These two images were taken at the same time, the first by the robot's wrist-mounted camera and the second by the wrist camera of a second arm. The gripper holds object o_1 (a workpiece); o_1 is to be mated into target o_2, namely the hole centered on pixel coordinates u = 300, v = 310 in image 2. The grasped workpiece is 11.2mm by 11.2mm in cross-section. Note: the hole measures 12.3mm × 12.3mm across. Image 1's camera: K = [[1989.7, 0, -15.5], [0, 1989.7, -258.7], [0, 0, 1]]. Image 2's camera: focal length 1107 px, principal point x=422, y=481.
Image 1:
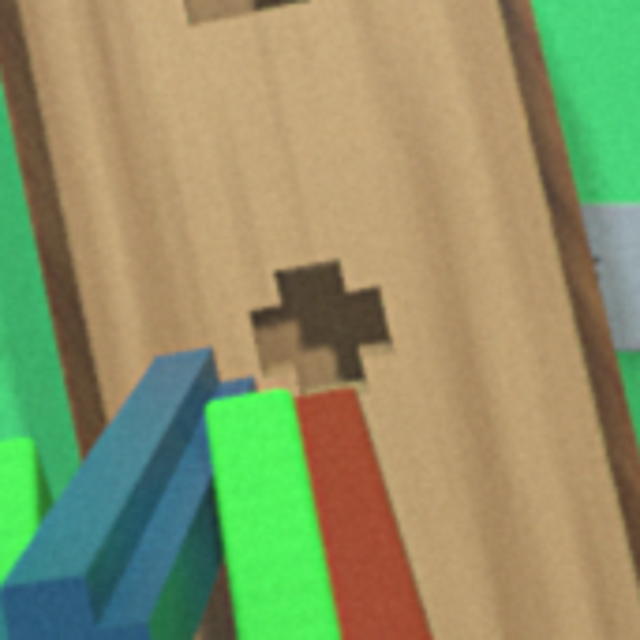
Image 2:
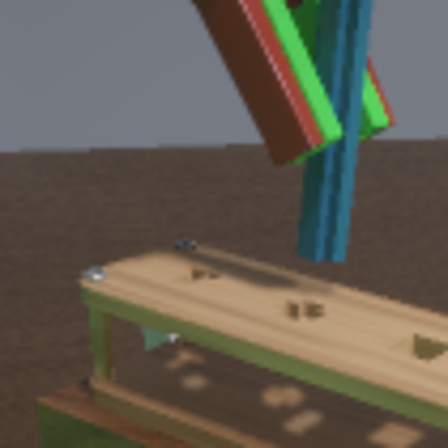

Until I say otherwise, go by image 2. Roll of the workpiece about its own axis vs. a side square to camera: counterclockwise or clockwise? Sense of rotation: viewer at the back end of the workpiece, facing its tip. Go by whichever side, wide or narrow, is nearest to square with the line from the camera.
clockwise

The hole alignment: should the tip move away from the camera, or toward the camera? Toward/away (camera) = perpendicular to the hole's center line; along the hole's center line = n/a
toward

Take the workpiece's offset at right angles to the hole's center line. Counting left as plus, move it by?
5 mm

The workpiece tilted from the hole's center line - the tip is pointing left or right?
left

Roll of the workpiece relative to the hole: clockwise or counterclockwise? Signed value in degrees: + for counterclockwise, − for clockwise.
0.0

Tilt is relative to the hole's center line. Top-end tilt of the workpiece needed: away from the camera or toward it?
The top end needs tilting 4.3° toward the camera.

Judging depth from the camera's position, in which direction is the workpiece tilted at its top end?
Away from the camera's position
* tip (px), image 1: x=198, y=416
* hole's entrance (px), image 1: x=321, y=331
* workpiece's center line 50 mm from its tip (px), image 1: x=98, y=609
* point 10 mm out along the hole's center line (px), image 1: x=326, y=354
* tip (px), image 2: x=320, y=256
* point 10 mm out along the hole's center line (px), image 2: x=300, y=271
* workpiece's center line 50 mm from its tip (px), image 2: x=341, y=45
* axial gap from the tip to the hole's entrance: 10 mm
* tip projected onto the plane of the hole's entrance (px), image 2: x=320, y=294
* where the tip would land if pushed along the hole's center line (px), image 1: x=199, y=389

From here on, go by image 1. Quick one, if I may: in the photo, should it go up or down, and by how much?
Up, 5 mm

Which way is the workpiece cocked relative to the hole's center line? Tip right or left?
right
